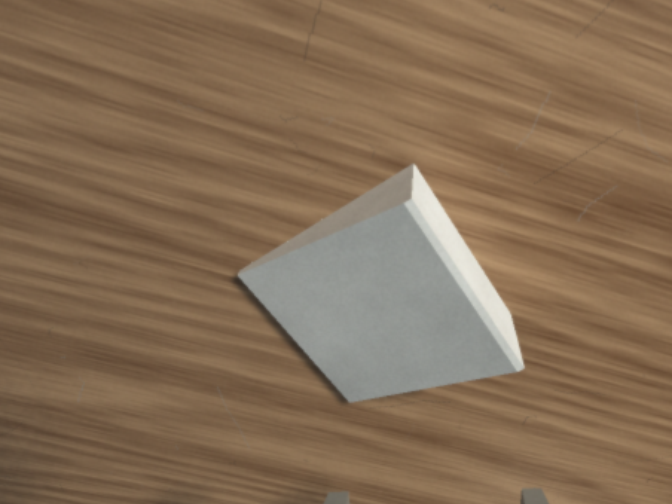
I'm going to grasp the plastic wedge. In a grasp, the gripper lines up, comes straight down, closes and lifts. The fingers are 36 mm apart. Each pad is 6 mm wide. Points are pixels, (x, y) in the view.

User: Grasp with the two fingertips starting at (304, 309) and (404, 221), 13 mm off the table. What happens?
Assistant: A finger hits the plastic wedge on the way in.
